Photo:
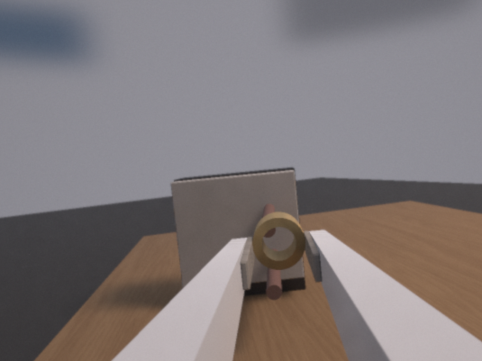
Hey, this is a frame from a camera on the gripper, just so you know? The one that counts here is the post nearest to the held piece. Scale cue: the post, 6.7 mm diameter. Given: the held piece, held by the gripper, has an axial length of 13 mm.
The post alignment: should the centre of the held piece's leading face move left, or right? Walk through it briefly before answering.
Leading end at (278, 235), post at (267, 229)
Gap along the axis ≈ 8.2 mm
Pushed straight on, it lands at (278, 231)
Its miss has a component of 10.3 px right
Scale that way ≈ 2.34 px/mm
Offset = 10.3 / 2.34 = 4.4 mm
=> left
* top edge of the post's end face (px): (267, 222)
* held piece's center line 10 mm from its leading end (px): (278, 241)
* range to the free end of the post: 15.0 cm
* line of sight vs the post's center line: 12°
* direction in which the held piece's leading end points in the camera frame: [-0.03, -0.06, 1.00]
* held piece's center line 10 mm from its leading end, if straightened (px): (278, 241)
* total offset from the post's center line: 4.4 mm
